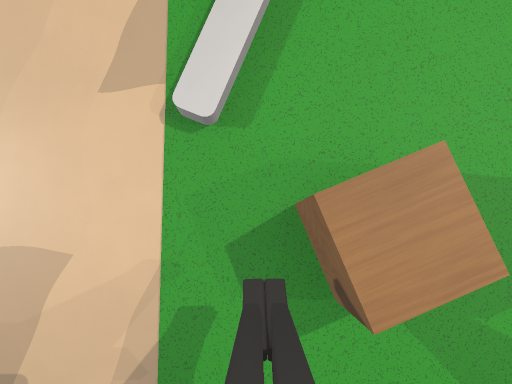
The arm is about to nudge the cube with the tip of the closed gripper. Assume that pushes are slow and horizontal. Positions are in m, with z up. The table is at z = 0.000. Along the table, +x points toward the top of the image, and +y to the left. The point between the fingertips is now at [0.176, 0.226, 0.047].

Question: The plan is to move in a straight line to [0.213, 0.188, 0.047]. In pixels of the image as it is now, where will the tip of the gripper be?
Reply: [356, 193]

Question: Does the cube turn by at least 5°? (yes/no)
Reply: yes

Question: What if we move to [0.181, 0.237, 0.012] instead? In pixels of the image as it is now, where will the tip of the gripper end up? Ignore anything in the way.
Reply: [240, 263]

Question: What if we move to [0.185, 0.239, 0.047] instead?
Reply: [231, 262]

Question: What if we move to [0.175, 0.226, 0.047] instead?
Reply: [263, 289]

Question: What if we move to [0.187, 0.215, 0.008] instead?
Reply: [282, 250]

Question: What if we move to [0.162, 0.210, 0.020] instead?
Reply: [296, 304]

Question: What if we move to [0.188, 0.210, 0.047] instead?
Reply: [303, 254]

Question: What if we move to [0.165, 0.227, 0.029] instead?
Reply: [261, 304]
